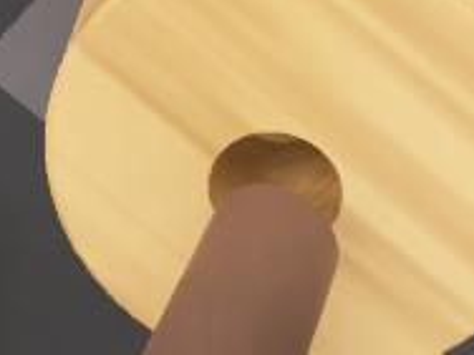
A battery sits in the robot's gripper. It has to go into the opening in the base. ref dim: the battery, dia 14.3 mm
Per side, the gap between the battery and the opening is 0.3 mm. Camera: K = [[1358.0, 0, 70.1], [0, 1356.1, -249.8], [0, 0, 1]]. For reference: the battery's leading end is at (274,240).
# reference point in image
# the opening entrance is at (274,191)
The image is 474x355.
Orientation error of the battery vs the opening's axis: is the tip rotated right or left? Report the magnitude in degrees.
12.2 degrees right
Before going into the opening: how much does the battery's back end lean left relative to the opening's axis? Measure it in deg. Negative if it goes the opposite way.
12.2
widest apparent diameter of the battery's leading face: 135 px
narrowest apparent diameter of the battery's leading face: 106 px
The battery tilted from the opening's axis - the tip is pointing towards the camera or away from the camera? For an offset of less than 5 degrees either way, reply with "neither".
neither
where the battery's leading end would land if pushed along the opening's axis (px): (275,218)
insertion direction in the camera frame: [0.17, -0.27, 0.95]
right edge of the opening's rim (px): (342,197)
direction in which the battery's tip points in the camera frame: [0.37, -0.25, 0.89]
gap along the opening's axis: 4.0 mm
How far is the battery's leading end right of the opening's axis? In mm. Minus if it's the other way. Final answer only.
0.2
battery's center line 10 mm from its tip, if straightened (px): (272,299)
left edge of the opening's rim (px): (207,184)
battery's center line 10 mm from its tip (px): (251,296)
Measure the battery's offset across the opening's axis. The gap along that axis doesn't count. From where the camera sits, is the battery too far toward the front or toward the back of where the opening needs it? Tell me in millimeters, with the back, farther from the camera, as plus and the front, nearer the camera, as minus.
+3.5 mm
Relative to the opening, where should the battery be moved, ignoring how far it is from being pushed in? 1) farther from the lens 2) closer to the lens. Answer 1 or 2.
2
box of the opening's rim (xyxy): [207, 132, 342, 248]
